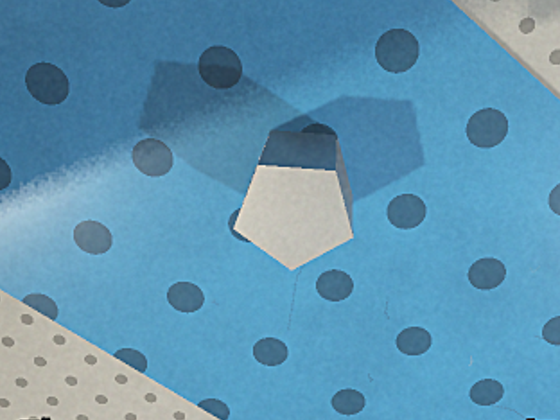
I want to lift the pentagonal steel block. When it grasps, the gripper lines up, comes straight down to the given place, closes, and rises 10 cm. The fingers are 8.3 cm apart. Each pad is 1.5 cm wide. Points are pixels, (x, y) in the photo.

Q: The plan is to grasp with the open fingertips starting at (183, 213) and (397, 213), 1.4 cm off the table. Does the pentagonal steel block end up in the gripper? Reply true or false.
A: true
